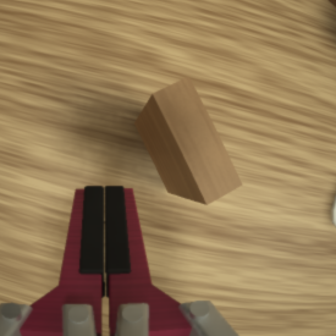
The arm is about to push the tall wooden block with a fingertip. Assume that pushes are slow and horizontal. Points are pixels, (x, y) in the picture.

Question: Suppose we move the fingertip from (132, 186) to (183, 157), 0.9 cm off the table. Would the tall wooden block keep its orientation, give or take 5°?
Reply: No
